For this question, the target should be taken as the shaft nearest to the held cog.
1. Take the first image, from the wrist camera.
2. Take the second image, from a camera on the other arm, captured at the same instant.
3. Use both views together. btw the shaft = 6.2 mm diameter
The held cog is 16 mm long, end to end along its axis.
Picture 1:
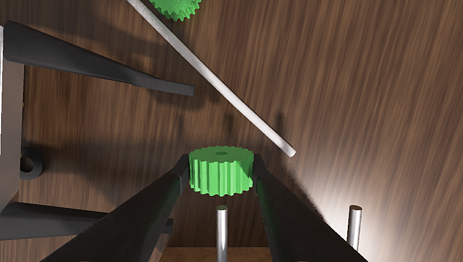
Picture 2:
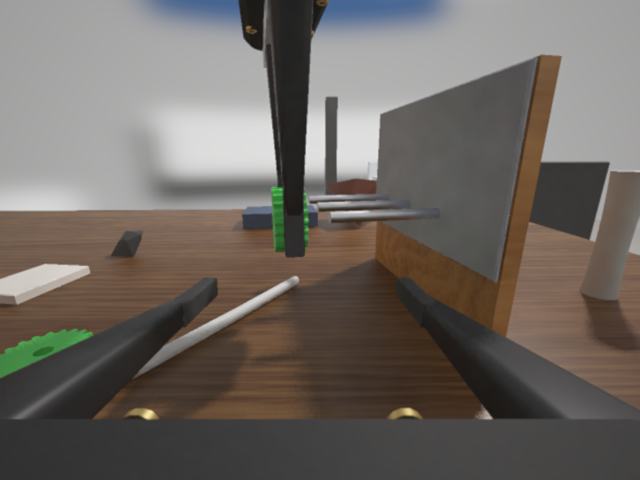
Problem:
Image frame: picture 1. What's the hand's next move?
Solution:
It's lined up and straight, so slide it straight on.
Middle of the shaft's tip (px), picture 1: (221, 207)
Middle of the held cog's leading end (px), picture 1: (221, 182)
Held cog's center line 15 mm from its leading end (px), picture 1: (221, 155)
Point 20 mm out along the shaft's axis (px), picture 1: (221, 172)
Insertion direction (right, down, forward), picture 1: [0.00, 0.98, 0.17]
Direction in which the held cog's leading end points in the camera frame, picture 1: [0.00, 0.98, 0.18]
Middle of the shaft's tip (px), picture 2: (329, 217)
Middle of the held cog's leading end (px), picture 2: (303, 219)
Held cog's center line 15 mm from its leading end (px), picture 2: (275, 220)
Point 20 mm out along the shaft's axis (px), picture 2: (293, 219)
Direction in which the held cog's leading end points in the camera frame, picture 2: [0.98, -0.06, 0.18]
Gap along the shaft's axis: 14.5 mm
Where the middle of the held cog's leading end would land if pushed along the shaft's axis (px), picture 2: (329, 218)
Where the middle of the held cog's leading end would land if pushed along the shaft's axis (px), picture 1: (221, 207)
